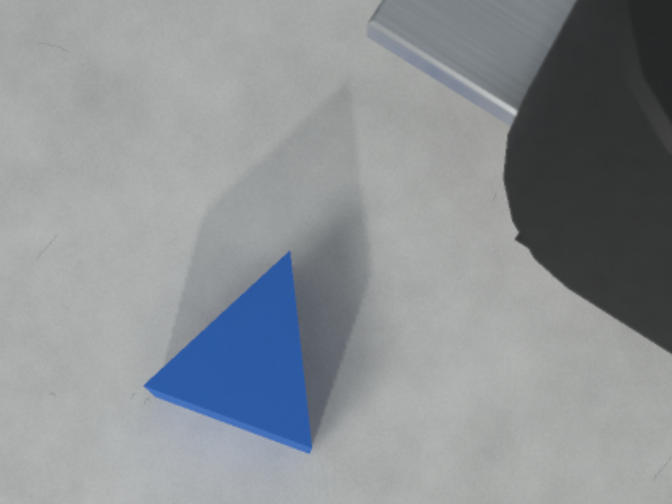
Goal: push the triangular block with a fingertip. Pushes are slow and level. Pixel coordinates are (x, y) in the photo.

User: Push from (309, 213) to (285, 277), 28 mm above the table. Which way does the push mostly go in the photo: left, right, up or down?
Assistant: down

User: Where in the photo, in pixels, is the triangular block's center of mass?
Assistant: (250, 367)

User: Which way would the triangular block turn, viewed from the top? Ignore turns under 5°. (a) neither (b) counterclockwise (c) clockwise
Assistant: a
